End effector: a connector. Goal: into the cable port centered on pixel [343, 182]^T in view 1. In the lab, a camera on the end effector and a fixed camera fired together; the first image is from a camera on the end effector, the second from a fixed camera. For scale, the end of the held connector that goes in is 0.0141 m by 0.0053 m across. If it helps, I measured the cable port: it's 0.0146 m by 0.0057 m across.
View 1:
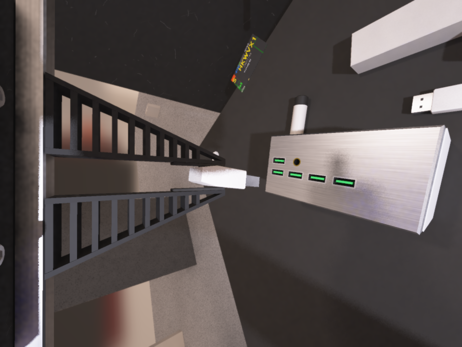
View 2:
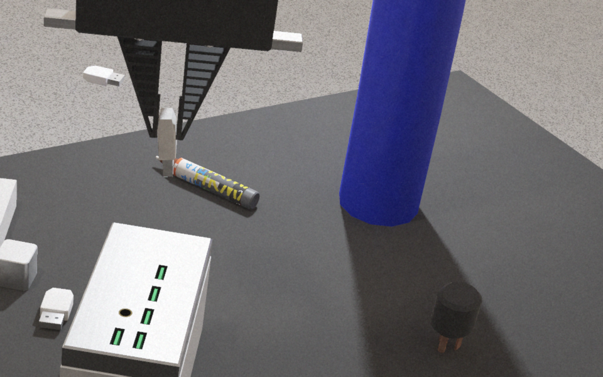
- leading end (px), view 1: [250, 181]
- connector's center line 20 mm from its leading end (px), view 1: [221, 177]
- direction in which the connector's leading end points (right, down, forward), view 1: [0.79, 0.11, 0.60]
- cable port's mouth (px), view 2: [161, 272]
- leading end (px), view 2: [168, 170]
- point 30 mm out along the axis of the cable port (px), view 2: [165, 231]
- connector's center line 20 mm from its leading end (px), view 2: [167, 138]
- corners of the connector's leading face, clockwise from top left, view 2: [164, 163], [173, 163], [173, 176], [163, 177]
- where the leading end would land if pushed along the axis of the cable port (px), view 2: [157, 290]
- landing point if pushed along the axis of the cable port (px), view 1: [320, 180]
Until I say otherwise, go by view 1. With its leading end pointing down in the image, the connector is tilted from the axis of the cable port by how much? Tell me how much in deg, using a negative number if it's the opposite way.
+6.5
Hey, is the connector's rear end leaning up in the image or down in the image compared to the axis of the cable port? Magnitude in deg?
6.5 deg up
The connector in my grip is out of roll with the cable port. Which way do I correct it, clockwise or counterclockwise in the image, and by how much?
Clockwise, by 8.0°.
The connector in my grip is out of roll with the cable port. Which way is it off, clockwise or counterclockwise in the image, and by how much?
Counterclockwise, by 8.0°.
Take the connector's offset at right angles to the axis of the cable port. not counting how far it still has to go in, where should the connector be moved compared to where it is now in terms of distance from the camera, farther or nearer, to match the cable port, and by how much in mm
nearer, 17.1 mm
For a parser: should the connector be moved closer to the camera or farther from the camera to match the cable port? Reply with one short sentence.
It should be moved closer to the camera.
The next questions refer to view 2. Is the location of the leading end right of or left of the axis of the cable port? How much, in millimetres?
1.2 mm left
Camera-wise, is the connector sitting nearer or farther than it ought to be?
nearer
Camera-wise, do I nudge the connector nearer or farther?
farther
